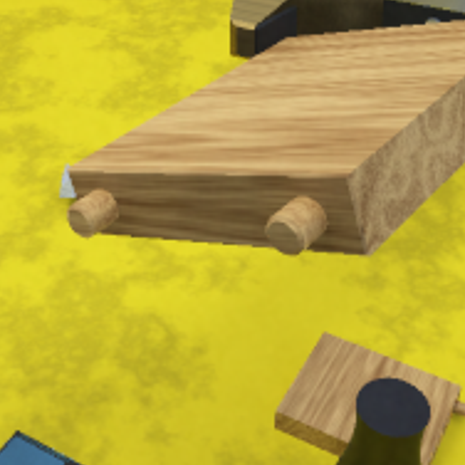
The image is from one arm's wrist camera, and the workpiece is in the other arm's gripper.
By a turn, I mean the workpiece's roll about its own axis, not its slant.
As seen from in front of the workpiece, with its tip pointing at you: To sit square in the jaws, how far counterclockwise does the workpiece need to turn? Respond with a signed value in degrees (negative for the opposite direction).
-16
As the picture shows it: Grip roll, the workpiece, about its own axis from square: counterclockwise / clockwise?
Counterclockwise
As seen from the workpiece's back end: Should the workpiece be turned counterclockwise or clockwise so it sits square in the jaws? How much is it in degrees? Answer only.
16 deg counterclockwise
